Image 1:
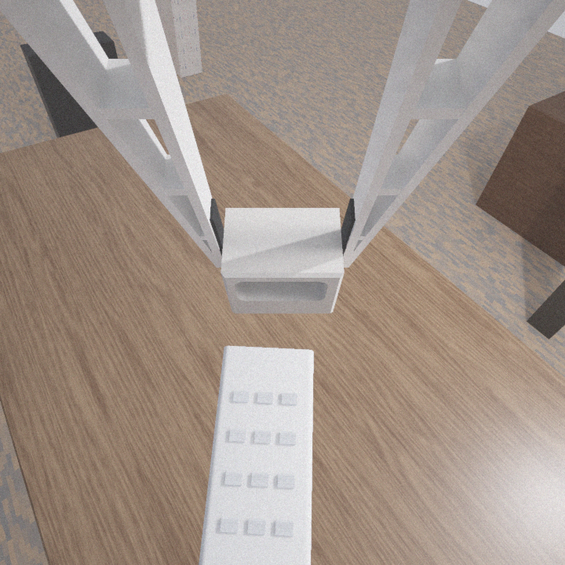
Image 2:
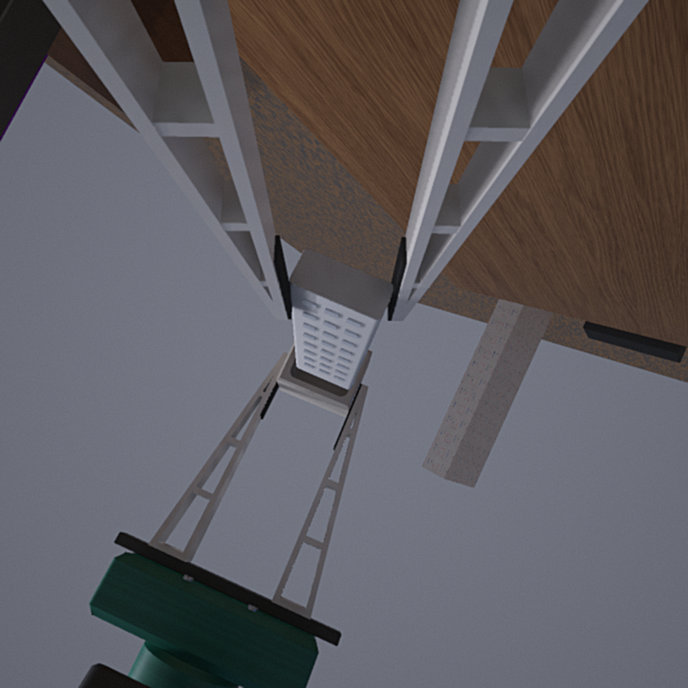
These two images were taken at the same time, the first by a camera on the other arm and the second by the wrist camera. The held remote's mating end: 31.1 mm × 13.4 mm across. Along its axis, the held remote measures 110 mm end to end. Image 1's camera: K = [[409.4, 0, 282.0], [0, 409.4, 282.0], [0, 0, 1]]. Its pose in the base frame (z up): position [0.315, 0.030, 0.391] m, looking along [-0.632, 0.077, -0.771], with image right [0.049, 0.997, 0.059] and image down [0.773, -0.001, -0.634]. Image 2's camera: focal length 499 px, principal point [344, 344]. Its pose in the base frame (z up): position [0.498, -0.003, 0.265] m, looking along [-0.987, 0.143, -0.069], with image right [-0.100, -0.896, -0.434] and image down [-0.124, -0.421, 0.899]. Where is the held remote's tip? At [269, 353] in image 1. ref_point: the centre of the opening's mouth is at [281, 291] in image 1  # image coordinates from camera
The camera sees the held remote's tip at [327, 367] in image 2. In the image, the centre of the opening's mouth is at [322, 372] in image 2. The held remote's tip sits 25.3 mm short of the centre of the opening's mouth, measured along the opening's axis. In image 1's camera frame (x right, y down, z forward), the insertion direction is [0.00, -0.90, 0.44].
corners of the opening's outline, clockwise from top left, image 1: [233, 281], [328, 281], [324, 300], [238, 300]
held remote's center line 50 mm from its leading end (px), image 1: [258, 513]
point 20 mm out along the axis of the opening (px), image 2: [322, 363]

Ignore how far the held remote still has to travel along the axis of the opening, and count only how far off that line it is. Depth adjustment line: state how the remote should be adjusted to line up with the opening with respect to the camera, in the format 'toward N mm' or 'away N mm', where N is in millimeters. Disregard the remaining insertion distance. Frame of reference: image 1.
away 1.9 mm

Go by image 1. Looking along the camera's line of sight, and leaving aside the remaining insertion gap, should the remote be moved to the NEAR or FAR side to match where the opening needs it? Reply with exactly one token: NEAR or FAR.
FAR
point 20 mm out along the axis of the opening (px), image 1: [281, 341]

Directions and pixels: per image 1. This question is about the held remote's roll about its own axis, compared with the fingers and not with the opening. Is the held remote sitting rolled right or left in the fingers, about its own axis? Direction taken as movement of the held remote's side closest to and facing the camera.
right

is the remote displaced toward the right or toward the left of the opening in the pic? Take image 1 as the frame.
toward the left

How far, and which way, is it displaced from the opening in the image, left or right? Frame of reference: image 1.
4.3 mm left

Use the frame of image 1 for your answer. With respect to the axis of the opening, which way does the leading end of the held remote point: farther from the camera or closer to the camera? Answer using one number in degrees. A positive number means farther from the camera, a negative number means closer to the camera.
1
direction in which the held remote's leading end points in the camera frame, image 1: [0.05, -0.89, 0.46]
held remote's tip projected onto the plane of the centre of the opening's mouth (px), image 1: [270, 289]

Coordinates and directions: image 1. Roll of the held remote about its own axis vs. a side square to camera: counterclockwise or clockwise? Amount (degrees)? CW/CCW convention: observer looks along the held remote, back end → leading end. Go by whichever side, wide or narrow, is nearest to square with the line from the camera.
counterclockwise, 2°
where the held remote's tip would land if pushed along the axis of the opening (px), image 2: [327, 378]
